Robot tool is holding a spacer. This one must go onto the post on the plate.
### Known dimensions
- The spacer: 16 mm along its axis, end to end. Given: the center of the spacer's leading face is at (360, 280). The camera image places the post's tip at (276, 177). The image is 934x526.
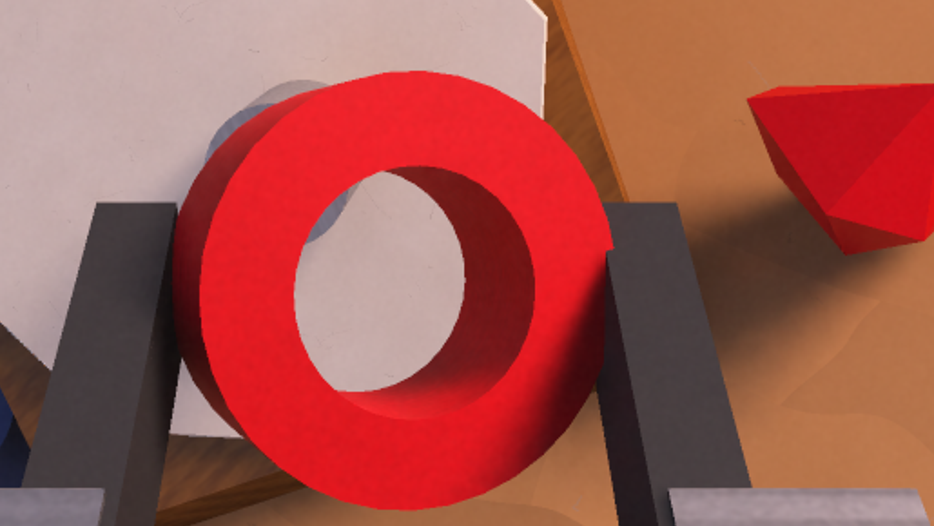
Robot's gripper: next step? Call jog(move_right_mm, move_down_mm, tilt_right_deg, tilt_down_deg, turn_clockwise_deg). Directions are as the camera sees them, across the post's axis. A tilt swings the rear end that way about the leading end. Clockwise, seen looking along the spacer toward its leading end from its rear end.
jog(-19.5, 3.4, -24, 11, 0)
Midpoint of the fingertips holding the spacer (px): (386, 254)
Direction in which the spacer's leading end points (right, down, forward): [-0.30, -0.09, 0.95]
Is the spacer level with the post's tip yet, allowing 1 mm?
No
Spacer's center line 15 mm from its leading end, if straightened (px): (335, 330)
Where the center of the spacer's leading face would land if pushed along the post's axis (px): (420, 155)
